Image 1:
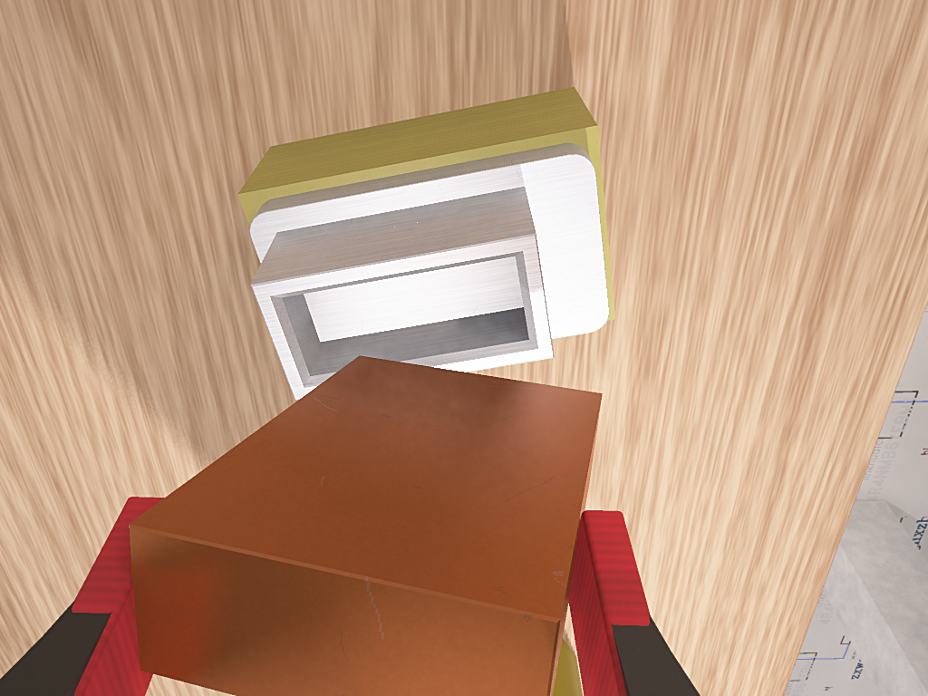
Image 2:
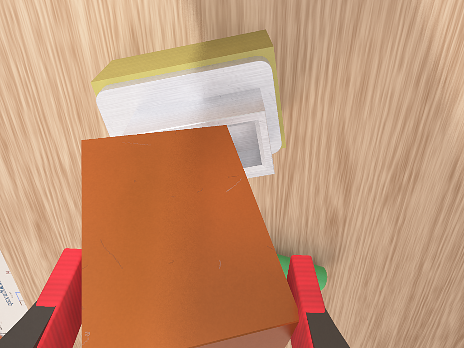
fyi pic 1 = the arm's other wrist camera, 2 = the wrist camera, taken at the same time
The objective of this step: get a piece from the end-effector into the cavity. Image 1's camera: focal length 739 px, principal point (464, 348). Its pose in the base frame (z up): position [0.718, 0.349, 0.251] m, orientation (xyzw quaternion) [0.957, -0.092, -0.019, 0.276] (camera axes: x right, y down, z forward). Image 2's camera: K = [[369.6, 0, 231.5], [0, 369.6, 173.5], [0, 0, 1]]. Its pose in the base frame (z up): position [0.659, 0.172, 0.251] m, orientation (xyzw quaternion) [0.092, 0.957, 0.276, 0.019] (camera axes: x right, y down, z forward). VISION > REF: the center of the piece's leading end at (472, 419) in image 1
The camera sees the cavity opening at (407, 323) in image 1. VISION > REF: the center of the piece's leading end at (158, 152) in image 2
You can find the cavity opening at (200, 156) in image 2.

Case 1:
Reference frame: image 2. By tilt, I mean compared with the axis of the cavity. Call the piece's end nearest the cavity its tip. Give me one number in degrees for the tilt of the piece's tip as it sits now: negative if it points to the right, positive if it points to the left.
+18°
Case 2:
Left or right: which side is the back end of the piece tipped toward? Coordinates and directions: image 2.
Right
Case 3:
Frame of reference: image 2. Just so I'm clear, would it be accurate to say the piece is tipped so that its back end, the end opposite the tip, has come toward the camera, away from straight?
No
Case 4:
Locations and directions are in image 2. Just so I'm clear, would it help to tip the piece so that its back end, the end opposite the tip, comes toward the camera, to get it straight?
Yes
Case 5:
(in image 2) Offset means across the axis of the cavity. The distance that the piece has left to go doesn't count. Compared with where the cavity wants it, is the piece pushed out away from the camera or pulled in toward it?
Pulled in
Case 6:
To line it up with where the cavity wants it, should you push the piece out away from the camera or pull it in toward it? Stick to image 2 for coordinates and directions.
Push out
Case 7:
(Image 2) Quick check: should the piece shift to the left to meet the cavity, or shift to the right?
It should shift to the right.
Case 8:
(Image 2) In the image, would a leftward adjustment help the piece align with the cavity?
No
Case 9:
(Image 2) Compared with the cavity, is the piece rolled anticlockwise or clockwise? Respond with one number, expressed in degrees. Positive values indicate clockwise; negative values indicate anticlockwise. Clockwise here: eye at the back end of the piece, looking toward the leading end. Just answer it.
+14
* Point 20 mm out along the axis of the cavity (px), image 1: (403, 366)
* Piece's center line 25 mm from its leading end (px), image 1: (445, 461)
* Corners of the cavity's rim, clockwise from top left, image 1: (280, 301), (516, 259), (530, 343), (309, 380)
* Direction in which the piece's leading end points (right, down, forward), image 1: [0.23, -0.26, 0.94]
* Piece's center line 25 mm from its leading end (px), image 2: (167, 196)
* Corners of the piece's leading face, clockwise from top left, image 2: (81, 139), (226, 124), (222, 162), (92, 179)
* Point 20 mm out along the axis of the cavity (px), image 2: (198, 177)
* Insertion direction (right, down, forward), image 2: [-0.01, -0.53, 0.85]
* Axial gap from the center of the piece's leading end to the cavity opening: 21.5 mm
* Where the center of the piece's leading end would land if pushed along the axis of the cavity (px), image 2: (165, 130)
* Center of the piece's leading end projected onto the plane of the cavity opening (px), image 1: (470, 369)
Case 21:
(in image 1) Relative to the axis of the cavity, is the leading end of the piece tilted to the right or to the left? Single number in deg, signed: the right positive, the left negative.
+15
